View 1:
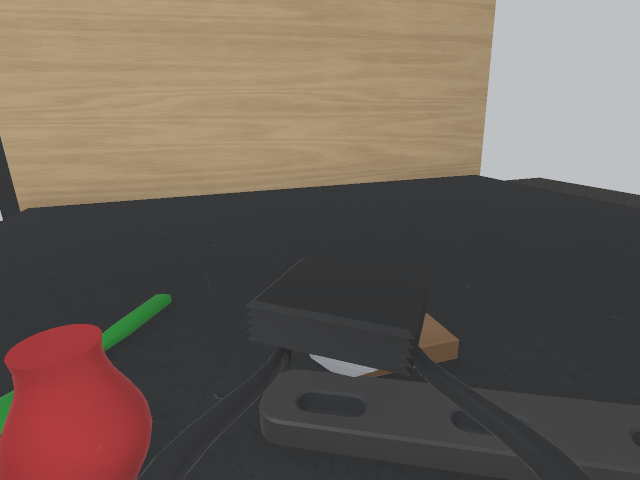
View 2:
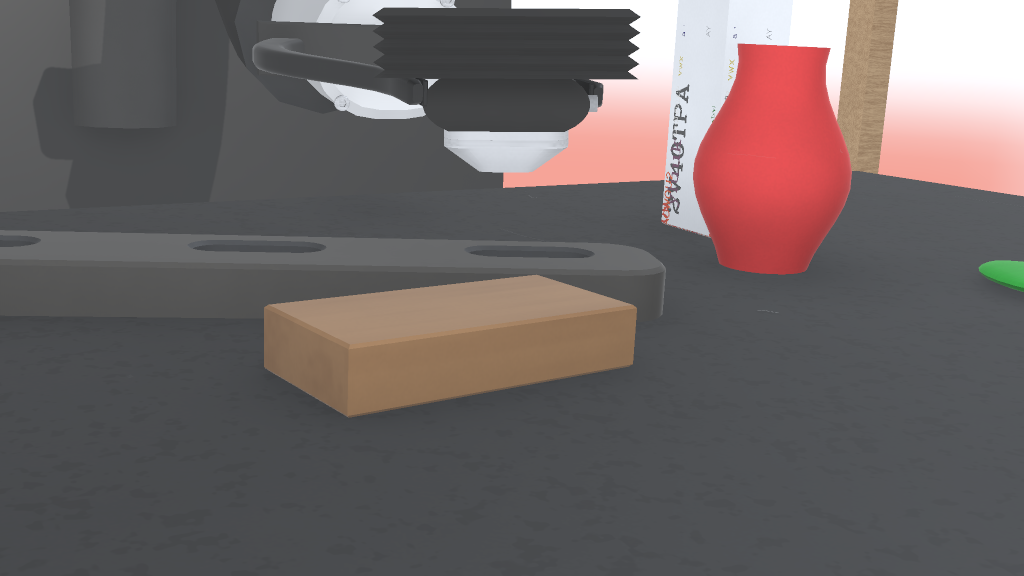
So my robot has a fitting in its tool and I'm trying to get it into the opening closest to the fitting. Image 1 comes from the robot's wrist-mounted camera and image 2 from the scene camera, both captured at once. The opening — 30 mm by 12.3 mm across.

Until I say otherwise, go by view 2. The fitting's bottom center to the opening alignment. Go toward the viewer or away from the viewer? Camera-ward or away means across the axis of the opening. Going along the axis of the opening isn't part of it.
Toward
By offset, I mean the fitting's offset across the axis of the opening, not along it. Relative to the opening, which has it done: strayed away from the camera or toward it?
away
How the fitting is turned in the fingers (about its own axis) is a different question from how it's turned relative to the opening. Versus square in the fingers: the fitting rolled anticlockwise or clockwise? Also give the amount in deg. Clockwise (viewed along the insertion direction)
Clockwise, 19.6°
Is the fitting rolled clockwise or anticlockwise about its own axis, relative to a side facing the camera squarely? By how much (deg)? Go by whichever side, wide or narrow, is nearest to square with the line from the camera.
Clockwise, 0.2°
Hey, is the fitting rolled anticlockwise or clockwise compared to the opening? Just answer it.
Clockwise
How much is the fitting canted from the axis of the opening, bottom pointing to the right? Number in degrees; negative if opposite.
2.3
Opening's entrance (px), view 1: (331, 402)
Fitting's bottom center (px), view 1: (344, 370)
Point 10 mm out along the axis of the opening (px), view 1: (330, 382)
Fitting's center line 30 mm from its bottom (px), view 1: (346, 304)
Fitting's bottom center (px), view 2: (506, 170)
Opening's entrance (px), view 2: (529, 251)
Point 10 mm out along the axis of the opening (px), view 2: (531, 210)
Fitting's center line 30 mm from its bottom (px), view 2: (506, 43)
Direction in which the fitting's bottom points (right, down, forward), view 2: [-0.01, 0.97, 0.23]
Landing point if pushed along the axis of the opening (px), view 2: (502, 248)
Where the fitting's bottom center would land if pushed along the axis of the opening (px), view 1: (344, 409)
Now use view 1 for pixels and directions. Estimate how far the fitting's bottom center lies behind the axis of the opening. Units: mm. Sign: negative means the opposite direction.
-4.1
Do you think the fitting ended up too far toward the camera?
Yes
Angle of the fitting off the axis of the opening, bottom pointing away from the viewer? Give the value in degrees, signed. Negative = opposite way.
0.4
